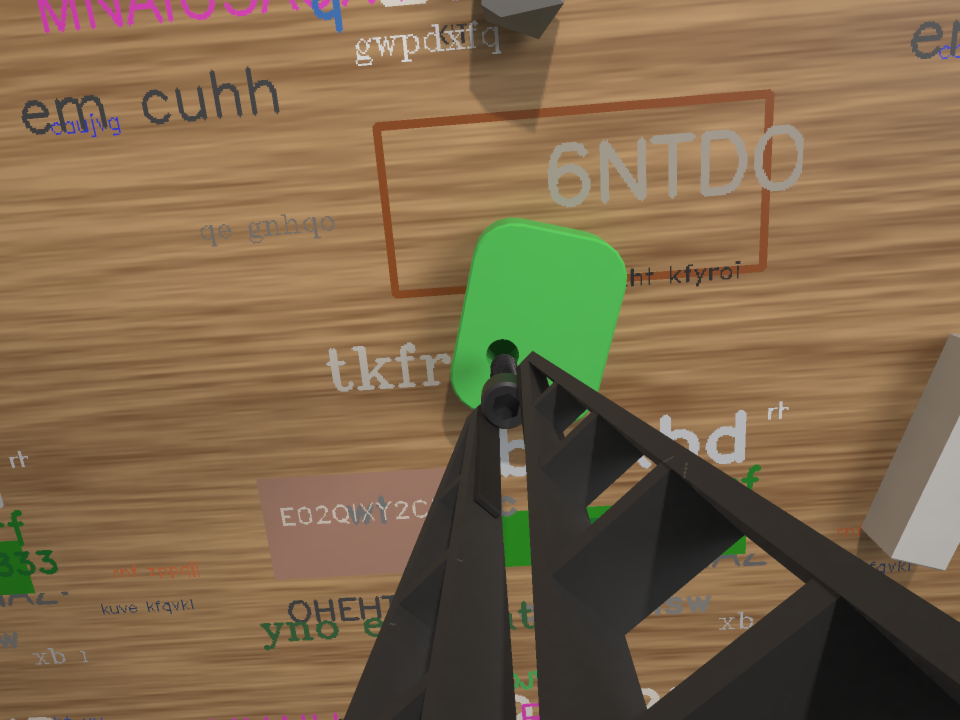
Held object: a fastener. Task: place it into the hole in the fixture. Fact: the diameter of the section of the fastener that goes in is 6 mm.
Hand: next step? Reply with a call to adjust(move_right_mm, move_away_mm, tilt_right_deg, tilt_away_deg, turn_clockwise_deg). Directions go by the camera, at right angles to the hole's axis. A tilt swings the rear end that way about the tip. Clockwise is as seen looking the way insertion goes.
adjust(-0.2, 0.2, 0, 0, 0)
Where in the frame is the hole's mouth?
(502, 355)
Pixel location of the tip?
(503, 366)
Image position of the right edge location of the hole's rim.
(519, 354)
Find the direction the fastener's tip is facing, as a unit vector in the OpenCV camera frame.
[0.02, -0.29, 0.96]
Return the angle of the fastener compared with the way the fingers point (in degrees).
0°
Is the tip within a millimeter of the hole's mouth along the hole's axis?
No
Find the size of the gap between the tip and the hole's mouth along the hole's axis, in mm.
9.6 mm
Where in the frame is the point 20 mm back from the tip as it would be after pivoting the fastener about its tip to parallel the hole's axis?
(505, 397)
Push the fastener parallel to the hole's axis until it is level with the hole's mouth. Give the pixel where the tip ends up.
(503, 354)
